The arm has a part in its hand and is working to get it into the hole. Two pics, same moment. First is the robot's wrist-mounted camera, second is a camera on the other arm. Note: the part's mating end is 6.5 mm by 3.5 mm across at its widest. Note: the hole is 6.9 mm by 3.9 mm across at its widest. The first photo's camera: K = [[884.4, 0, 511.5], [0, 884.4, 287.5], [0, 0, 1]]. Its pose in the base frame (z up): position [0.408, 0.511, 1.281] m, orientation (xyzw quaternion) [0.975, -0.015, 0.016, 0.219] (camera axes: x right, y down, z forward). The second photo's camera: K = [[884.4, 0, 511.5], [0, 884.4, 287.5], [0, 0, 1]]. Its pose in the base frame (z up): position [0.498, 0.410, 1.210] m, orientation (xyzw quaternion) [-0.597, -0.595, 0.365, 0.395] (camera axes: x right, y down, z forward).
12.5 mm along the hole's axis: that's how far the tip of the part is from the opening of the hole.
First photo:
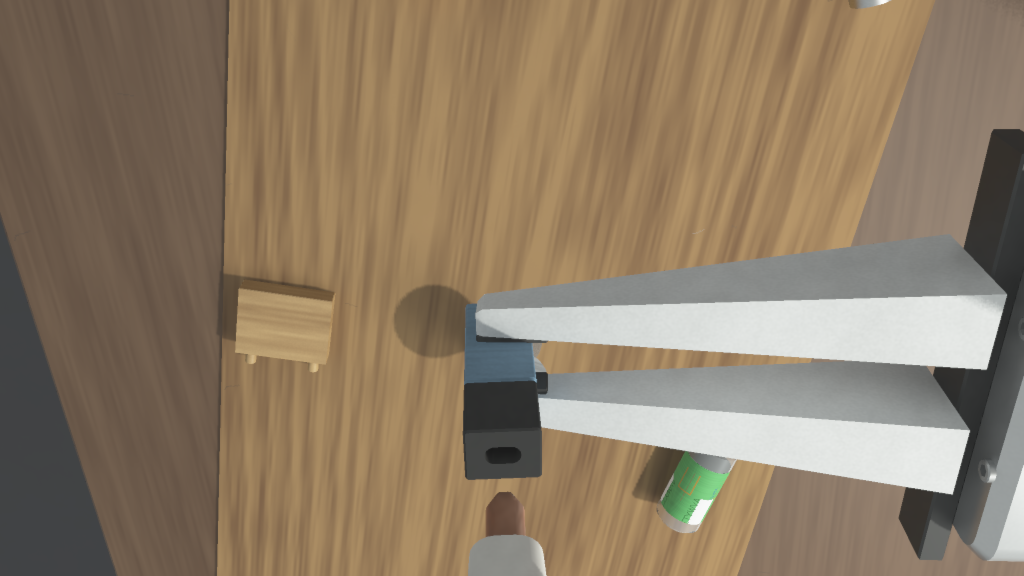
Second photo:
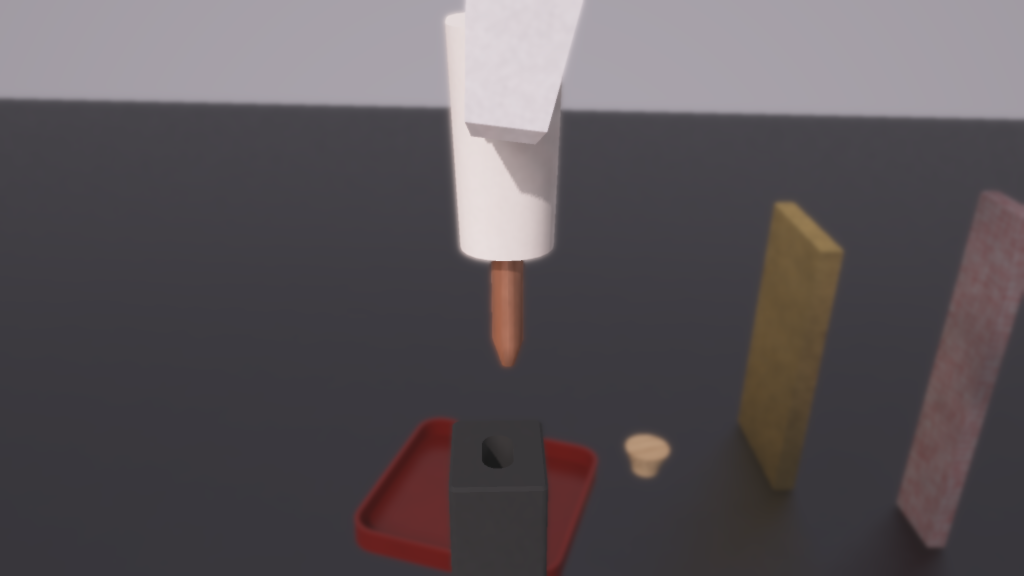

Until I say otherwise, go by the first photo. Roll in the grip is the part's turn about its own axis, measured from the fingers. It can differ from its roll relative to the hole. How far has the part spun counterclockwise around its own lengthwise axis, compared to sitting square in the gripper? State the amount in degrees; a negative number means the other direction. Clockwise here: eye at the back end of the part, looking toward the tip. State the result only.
0

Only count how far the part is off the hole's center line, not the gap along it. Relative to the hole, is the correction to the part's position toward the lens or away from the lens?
Away from the lens

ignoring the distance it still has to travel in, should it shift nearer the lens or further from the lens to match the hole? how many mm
further from the lens, 1.3 mm
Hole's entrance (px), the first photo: [503, 455]
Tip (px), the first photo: [504, 495]
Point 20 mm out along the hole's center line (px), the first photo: [506, 531]
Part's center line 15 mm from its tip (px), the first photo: [506, 559]
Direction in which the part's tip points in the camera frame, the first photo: [-0.03, -0.46, 0.89]
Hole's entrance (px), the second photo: [497, 451]
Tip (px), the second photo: [507, 360]
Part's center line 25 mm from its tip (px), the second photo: [505, 149]
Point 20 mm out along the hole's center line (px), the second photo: [496, 302]
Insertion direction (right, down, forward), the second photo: [0.00, 0.91, 0.42]
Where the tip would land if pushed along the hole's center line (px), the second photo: [508, 451]
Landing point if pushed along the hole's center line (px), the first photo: [502, 450]
